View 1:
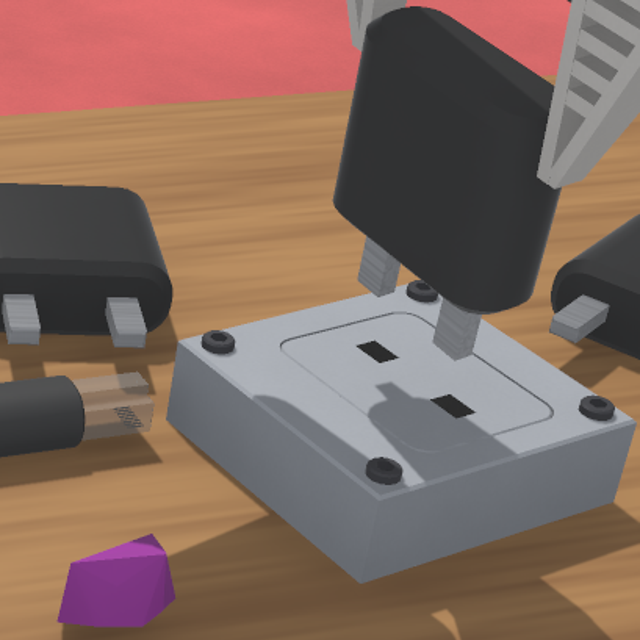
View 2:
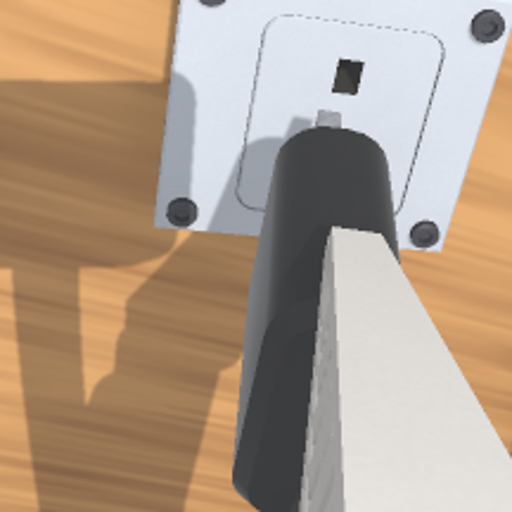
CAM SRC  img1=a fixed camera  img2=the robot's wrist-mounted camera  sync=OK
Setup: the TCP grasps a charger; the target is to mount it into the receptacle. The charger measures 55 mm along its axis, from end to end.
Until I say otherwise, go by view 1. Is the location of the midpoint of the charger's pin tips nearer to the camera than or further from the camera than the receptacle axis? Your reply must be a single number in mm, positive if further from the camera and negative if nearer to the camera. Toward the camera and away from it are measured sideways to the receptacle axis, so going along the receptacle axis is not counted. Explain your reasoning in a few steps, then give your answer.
View 1: tip at (412, 319), receptacle at (414, 378)
View 2: tip at (314, 172), receptacle at (336, 125)
Let g be the gap along the axis, d the offset away from view 1's camera, and s the offset to the right in view 1
s ≈ -2.7 mm
In view 1 it looks 10.8 mm out along the axis: 0.87 g + 0.49 d = 10.8
In view 2 it looks -6.0 mm across the axis (right is positive): 0.94 d + 0.34 s = -6.0
Solving: g = 15.5 mm, d = -5.4 mm
Answer: -5.4
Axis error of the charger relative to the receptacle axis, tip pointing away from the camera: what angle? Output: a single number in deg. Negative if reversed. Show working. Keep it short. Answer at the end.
If it were straight, the charger would be seen about 62° from end-on
It's seen about 55° from end-on
Its back end leans 62 - 55 = 7° nearer to the camera, so its tip points further from the camera
Answer: 7
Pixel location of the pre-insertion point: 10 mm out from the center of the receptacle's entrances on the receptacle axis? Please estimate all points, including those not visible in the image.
(424, 333)
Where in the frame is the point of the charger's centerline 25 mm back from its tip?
(438, 207)
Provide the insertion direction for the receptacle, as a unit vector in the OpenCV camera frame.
[-0.06, 0.84, 0.53]
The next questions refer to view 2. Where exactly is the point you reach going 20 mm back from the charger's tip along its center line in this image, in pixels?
(314, 247)
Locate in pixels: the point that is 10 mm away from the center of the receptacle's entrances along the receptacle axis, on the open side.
(343, 152)
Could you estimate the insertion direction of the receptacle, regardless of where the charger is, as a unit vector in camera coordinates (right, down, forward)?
[-0.10, -0.48, 0.87]
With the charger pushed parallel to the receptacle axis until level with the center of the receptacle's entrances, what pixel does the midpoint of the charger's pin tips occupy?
(306, 130)
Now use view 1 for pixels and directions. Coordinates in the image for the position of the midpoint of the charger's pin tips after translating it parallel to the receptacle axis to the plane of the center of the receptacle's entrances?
(397, 389)
